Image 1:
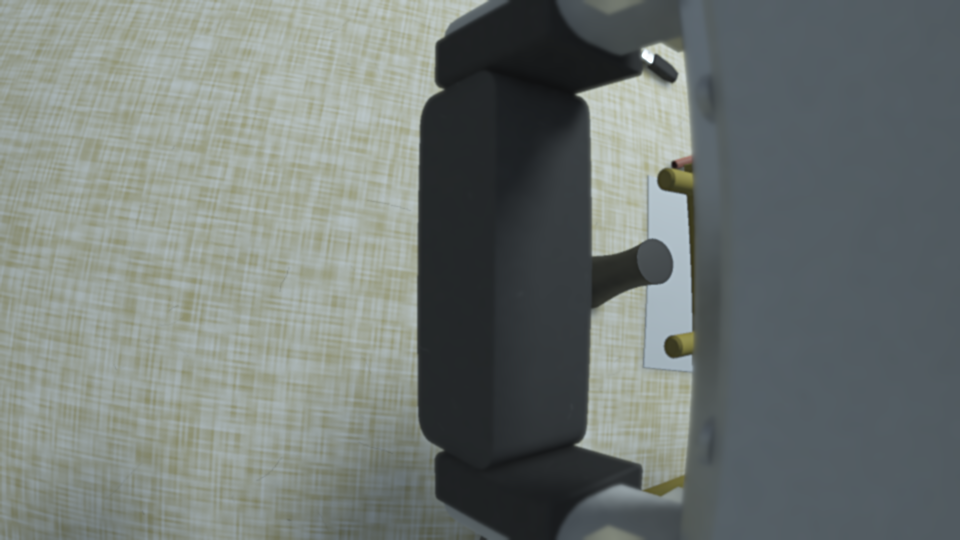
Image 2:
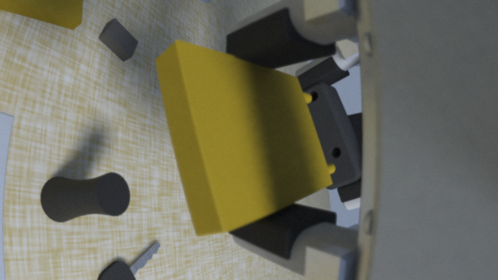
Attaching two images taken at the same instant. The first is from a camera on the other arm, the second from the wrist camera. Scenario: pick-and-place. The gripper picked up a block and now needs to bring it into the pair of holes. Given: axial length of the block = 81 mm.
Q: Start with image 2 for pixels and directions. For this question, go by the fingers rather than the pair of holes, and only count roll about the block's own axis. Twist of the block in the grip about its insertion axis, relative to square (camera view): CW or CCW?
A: CCW

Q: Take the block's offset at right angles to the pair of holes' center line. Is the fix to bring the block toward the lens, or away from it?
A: Away from the lens, 7.7 mm.

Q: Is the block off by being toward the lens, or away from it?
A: Toward the lens, 7.7 mm.

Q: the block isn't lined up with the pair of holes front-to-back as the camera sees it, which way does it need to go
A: back, away from the camera

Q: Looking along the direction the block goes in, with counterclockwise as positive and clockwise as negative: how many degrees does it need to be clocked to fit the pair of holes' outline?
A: 3°

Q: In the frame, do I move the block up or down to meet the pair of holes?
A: up
